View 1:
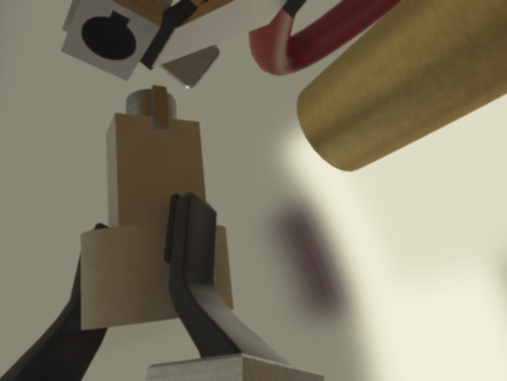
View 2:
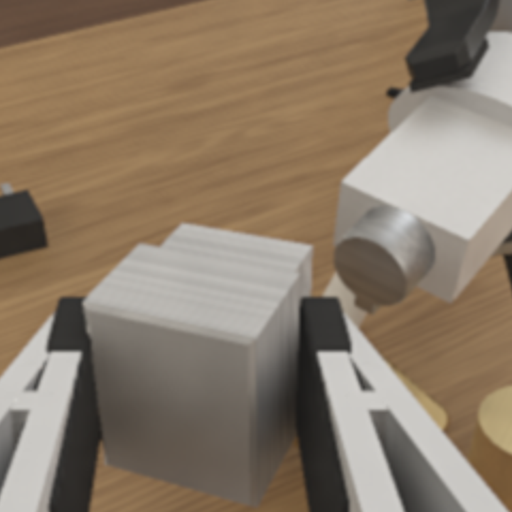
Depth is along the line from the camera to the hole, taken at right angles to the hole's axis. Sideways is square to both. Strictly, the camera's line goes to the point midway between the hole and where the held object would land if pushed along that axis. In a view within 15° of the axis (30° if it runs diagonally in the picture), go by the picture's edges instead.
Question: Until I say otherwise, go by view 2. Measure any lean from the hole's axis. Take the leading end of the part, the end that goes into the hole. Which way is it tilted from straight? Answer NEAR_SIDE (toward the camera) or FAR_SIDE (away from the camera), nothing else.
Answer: FAR_SIDE

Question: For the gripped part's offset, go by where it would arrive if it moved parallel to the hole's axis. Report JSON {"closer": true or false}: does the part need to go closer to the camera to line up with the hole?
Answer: {"closer": false}

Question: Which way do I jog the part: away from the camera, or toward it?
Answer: away

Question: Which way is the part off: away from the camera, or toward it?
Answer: toward

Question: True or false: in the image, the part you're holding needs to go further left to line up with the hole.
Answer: True

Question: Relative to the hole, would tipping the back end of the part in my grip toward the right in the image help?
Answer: No
